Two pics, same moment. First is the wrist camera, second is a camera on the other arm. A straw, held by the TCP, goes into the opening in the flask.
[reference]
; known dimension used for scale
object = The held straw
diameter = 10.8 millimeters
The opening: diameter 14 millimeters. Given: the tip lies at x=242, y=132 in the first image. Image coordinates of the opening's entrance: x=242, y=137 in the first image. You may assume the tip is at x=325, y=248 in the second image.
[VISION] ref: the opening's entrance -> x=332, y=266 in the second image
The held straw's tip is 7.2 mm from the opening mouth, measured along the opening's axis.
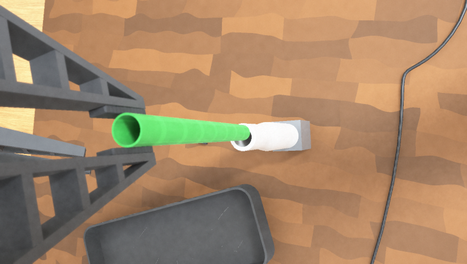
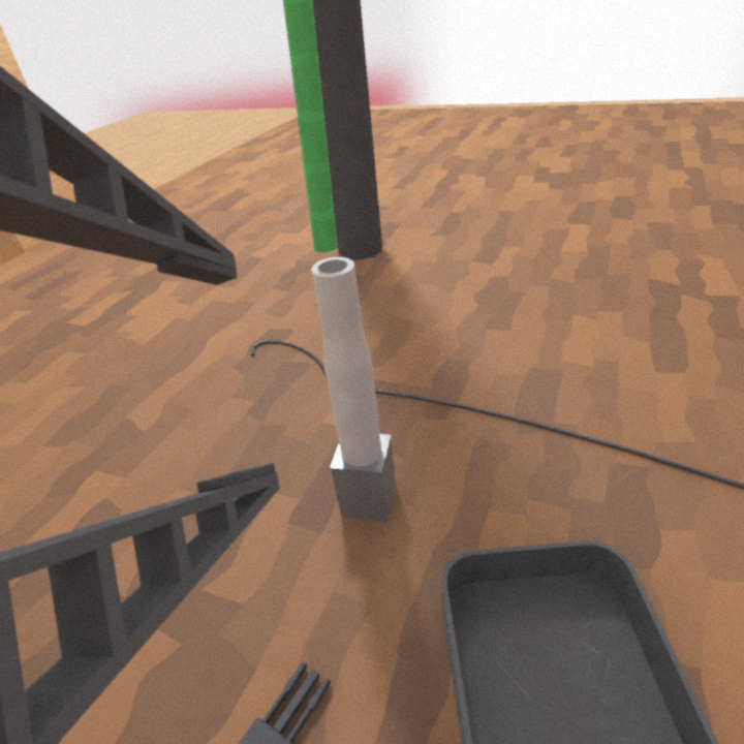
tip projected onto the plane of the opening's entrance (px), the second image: x=328, y=263
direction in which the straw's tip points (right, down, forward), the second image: [0.07, 0.86, 0.50]
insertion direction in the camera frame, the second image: [0.10, 0.79, 0.60]
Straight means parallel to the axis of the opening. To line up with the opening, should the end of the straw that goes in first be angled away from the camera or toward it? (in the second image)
away
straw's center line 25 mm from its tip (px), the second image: x=319, y=191
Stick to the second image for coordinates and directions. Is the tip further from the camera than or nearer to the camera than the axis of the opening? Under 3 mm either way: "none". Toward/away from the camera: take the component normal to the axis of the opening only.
further
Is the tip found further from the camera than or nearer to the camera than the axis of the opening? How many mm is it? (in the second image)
further, 3.8 mm
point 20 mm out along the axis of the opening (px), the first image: x=231, y=137
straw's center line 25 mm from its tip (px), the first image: x=232, y=132
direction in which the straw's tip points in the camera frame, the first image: [0.27, 0.01, 0.96]
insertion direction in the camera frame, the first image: [0.39, 0.00, 0.92]
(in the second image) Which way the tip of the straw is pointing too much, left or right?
It points too much to the left.
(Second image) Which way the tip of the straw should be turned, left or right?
It should be turned to the right.
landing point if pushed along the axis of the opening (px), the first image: x=246, y=132
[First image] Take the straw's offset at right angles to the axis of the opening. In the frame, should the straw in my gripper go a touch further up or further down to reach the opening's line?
down
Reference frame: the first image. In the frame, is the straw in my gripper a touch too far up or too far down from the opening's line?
up
